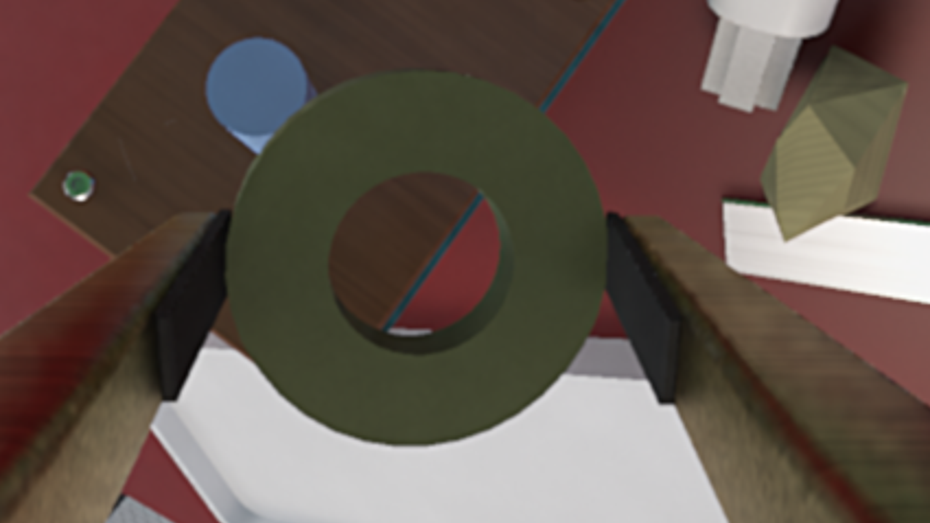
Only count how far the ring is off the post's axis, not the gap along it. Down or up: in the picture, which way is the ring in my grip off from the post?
down

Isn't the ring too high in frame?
No

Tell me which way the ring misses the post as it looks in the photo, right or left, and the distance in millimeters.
Right, 17 millimeters

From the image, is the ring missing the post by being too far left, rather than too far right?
No

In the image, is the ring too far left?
No

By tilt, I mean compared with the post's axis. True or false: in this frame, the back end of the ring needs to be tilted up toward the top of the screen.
True

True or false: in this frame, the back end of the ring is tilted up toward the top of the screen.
False

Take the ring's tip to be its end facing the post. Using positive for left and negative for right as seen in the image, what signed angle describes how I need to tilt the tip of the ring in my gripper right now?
-9°

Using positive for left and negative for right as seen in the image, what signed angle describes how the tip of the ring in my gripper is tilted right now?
9°
